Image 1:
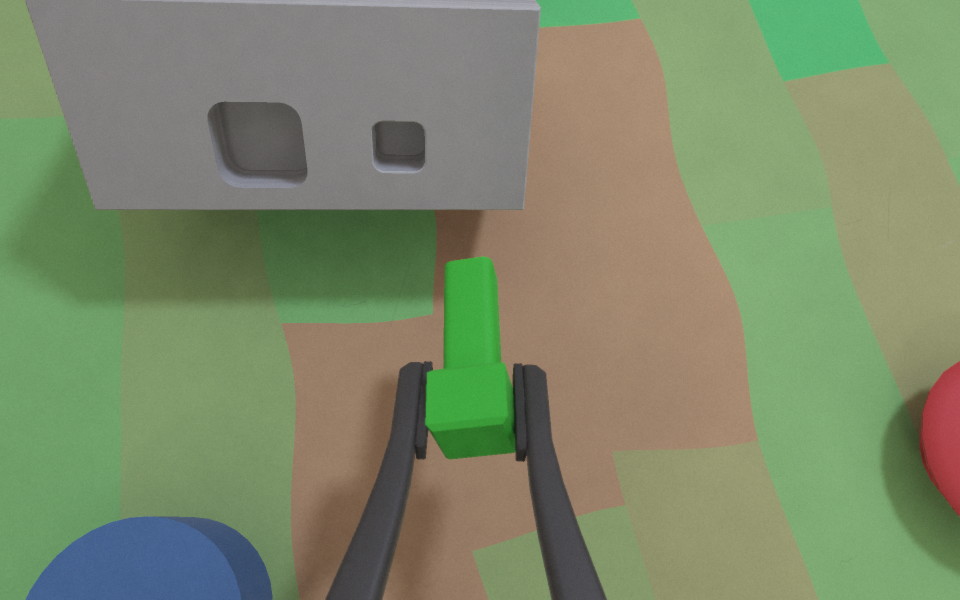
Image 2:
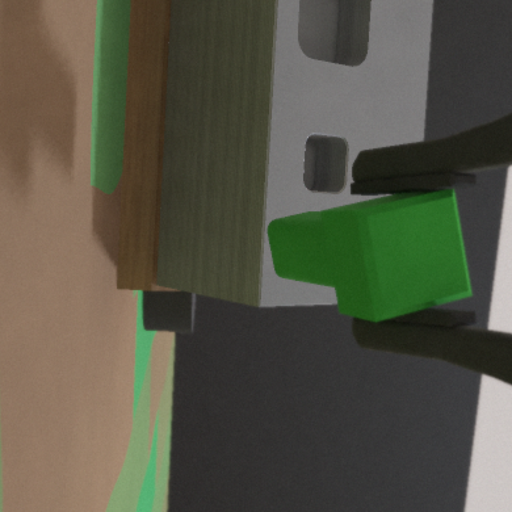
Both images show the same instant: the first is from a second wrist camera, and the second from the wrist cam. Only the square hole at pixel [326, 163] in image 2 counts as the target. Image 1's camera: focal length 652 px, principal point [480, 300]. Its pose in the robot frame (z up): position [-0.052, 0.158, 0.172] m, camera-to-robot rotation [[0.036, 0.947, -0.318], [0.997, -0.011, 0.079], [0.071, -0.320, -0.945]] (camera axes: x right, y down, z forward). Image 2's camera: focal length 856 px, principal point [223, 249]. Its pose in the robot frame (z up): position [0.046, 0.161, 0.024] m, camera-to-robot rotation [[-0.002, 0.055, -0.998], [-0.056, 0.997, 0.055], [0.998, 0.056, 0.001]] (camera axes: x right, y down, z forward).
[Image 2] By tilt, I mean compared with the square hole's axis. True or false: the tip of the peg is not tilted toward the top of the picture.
True
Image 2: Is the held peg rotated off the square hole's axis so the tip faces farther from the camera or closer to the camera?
farther
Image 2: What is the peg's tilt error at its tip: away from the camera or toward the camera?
The tip is off by 18° away from the camera.
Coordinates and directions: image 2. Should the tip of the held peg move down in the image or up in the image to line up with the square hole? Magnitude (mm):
up, 15.5 mm
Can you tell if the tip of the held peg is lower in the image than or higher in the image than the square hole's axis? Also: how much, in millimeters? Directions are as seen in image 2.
lower, 15.5 mm
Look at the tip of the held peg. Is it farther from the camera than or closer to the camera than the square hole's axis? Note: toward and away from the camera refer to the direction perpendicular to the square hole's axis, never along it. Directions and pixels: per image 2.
closer
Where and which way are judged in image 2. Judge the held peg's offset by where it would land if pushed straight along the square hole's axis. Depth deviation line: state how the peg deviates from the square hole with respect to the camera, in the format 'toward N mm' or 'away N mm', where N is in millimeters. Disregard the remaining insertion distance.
toward 22.1 mm
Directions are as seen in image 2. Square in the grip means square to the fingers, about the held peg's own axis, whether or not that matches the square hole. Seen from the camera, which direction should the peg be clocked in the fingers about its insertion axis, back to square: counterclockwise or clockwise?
clockwise
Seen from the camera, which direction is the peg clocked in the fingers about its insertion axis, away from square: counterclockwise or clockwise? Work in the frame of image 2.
counterclockwise
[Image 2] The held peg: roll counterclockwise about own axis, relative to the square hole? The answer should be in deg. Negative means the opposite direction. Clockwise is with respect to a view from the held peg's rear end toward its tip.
14
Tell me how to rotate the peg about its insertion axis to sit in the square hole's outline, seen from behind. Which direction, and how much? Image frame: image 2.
Clockwise, 14 degrees
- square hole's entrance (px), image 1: [398, 147]
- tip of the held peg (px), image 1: [471, 274]
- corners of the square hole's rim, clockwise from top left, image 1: [370, 122], [424, 122], [425, 171], [374, 171]
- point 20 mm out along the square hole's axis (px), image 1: [395, 186]
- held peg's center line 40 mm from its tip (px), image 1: [474, 442]
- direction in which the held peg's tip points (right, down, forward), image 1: [-0.02, -0.80, 0.60]
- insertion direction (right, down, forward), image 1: [-0.07, -0.58, 0.81]
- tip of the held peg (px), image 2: [298, 244]
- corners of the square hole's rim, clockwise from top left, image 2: [307, 132], [348, 137], [345, 193], [303, 190]
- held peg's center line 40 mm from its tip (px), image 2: [419, 254]
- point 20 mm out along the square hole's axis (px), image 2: [399, 163]
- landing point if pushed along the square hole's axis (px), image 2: [236, 237]
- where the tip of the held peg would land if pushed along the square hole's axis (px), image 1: [467, 234]
